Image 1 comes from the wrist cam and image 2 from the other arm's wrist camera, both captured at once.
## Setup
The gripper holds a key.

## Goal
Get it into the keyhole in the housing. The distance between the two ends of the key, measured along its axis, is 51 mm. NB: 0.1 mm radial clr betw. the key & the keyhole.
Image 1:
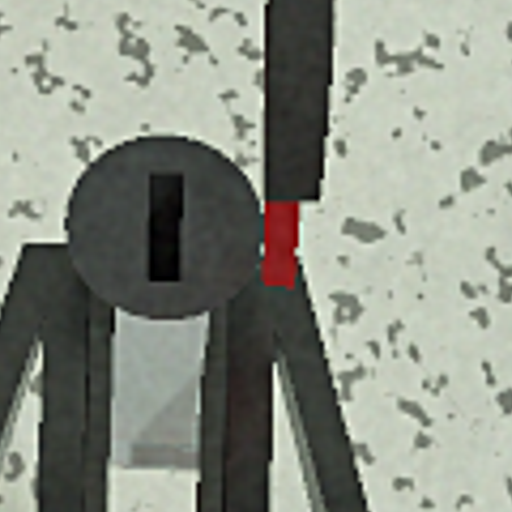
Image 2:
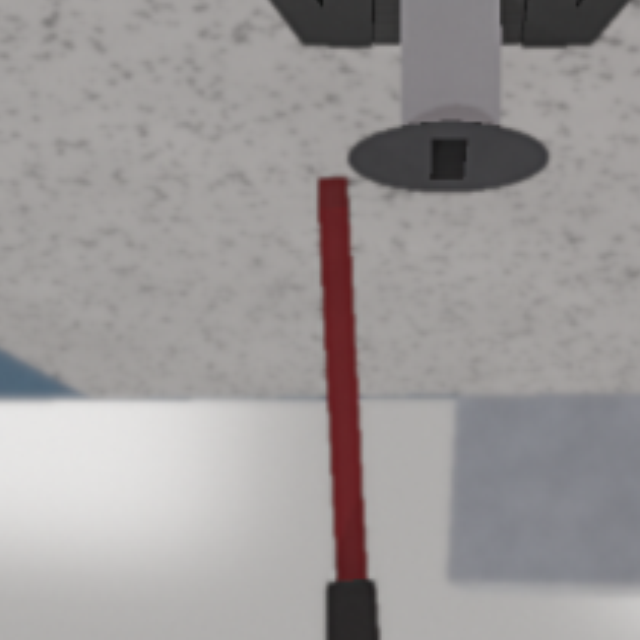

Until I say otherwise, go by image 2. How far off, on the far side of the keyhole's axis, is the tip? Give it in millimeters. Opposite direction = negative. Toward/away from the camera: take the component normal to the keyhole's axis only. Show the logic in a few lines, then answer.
Image 2: tip at [333, 181], keyhole at [448, 159]
Image 1: tip at [278, 251], keyhole at [165, 226]
Let g be the gap along the axis, d the offset away from image 2's camera, and s the offset to the right in image 2
s ≈ -7.6 mm
In image 2 it looks 1.4 mm out along the axis: 0.94 g + 0.34 d + 0.01 s = 1.4
In image 1 it looks -1.0 mm out along the axis: 0.41 g + 0.91 d - 0.03 s = -1.0
Solving: g = 2.5 mm, d = -2.5 mm
Final answer: -2.5
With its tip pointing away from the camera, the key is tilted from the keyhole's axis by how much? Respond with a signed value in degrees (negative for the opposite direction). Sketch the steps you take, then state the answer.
If it were straight, the key would be seen about 71° from end-on
It's seen about 71° from end-on
Its back end leans 71 - 71 = 0°
Final answer: 0
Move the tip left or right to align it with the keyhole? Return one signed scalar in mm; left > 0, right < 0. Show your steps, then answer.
Tip at [333, 181], keyhole at [448, 159]
Gap along the axis ≈ 2.4 mm
Pushed straight in, it lands at [333, 145]
Its miss has a component of 115.0 px left
Scale that way ≈ 15.07 px/mm
Offset = 115.0 / 15.07 = 7.6 mm
Final answer: -7.6
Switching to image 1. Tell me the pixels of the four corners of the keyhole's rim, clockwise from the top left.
[149, 172], [183, 173], [180, 282], [146, 280]
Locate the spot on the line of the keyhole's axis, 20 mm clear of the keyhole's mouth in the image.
[175, 89]
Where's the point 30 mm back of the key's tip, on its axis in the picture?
[293, 25]
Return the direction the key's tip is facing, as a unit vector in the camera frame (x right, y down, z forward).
[-0.02, 0.24, 0.97]
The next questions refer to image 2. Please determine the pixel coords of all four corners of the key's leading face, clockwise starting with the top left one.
[316, 176], [348, 175], [349, 186], [318, 188]
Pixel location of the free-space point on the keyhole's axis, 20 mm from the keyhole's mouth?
[449, 453]
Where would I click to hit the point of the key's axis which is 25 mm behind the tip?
[351, 560]
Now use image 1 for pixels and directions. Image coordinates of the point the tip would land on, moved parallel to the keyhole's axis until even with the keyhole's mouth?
[275, 266]
